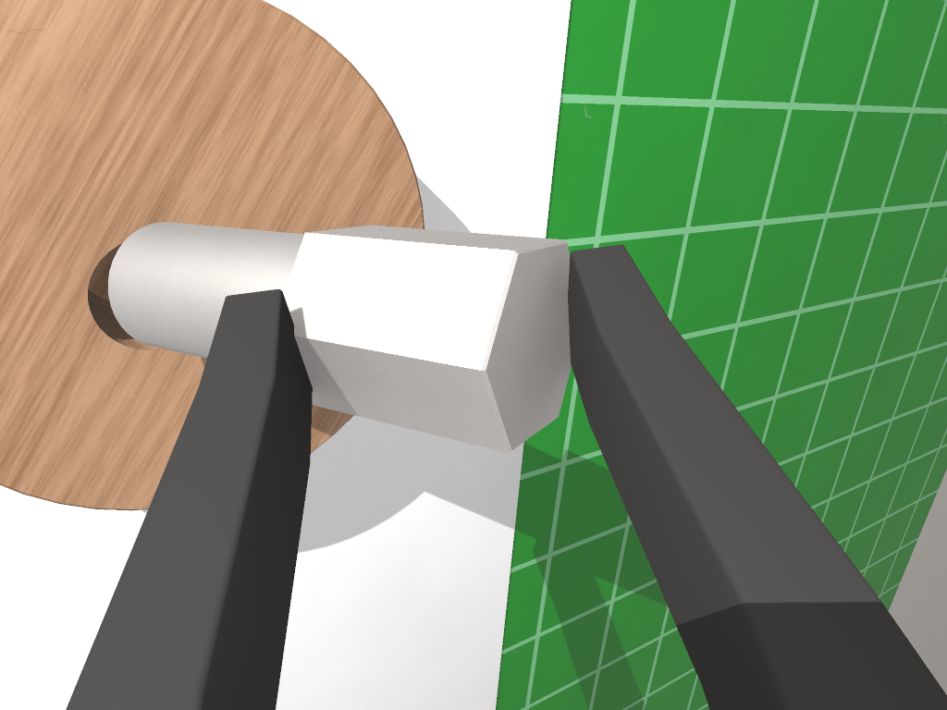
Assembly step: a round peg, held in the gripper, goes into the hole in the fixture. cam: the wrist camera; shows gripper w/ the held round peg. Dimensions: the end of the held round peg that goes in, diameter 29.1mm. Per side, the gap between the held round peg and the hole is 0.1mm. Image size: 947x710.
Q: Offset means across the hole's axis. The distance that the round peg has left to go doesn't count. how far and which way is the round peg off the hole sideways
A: 1.8 mm right
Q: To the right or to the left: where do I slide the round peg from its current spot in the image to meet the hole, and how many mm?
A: To the left, 1.8 mm
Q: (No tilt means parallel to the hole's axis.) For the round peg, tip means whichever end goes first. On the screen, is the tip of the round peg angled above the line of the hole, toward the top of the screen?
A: No
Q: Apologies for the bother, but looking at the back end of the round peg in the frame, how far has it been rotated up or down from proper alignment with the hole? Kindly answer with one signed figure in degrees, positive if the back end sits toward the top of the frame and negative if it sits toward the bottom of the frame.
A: +5°
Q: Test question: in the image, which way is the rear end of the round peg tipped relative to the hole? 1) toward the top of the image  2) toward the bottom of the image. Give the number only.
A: 1
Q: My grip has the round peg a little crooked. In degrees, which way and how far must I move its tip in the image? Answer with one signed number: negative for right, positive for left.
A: -27°
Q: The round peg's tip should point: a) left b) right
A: b
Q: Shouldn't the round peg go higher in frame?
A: No
